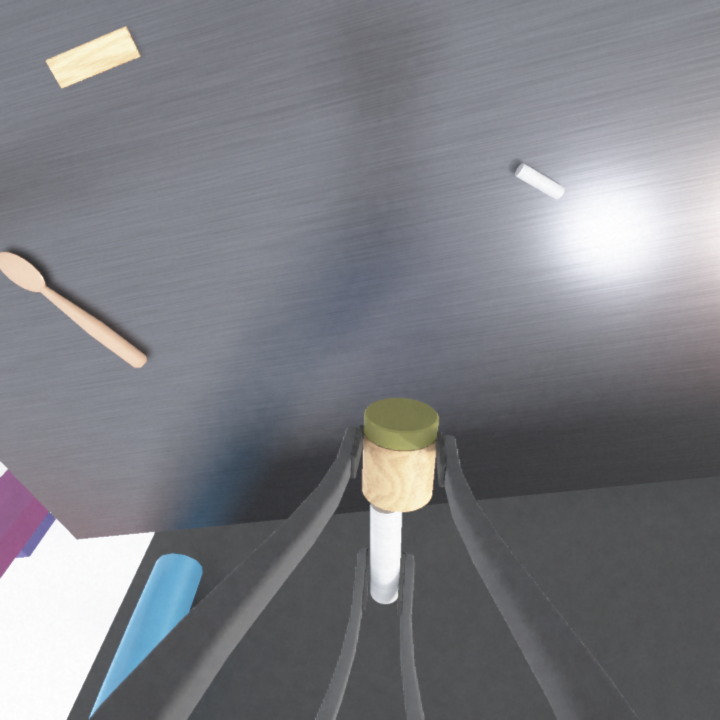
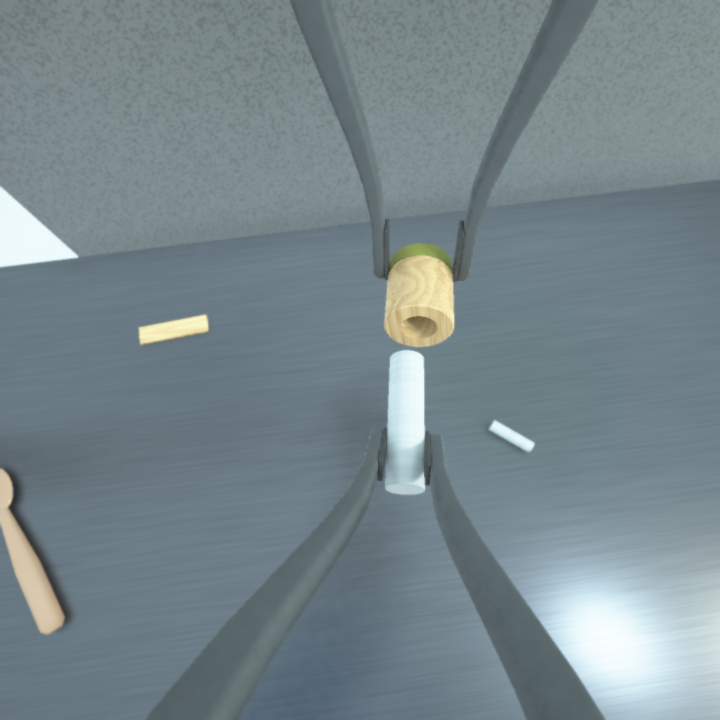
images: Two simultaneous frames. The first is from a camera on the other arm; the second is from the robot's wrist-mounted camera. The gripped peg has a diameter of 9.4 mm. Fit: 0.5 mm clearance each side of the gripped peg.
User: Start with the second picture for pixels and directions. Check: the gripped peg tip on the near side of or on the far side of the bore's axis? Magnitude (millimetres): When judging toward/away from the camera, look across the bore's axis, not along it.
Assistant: Far side, 4.1 mm
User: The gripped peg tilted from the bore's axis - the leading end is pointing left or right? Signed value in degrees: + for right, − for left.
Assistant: -1
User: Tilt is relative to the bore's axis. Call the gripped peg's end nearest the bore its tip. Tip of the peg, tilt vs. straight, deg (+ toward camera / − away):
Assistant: 2°
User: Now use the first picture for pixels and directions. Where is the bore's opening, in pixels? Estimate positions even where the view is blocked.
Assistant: [396, 489]
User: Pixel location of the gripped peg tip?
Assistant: [386, 502]
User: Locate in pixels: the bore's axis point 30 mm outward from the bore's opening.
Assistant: [392, 571]
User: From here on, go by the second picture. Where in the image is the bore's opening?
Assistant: [418, 327]
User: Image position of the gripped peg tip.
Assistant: [406, 359]
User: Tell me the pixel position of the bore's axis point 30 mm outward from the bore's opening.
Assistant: [416, 425]
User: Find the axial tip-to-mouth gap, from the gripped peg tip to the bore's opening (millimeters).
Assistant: 8.1 mm
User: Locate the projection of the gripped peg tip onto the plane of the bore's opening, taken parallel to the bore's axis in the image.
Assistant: [407, 336]
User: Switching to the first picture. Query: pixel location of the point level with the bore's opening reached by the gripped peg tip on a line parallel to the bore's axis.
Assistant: [387, 479]
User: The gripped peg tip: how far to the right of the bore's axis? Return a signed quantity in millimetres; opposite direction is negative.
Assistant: -2.9
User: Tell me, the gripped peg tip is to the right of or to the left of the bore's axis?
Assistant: Left
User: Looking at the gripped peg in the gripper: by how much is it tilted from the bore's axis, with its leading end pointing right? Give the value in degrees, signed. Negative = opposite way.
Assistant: -1
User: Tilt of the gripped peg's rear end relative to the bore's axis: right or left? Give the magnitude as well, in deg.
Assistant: Right, 1°
